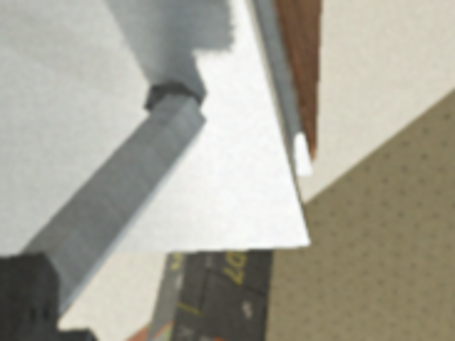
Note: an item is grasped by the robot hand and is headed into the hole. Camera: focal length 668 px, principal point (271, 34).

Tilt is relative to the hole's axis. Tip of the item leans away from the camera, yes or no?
Yes

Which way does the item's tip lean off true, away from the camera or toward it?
Away

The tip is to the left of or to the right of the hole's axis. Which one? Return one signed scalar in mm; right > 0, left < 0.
2.2

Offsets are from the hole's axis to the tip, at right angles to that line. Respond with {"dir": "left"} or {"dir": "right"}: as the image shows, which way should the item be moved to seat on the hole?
{"dir": "left"}

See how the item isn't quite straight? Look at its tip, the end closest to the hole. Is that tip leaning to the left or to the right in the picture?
Right

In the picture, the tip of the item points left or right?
right

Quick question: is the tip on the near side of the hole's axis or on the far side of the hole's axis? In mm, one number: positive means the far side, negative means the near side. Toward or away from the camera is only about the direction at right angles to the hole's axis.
0.0

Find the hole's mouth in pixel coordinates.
(173, 105)

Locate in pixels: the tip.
(184, 116)

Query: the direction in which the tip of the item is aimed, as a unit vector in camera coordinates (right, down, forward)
[0.34, -0.43, 0.84]

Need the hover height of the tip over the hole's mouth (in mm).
1.8 mm

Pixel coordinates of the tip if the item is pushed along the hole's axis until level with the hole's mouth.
(186, 108)
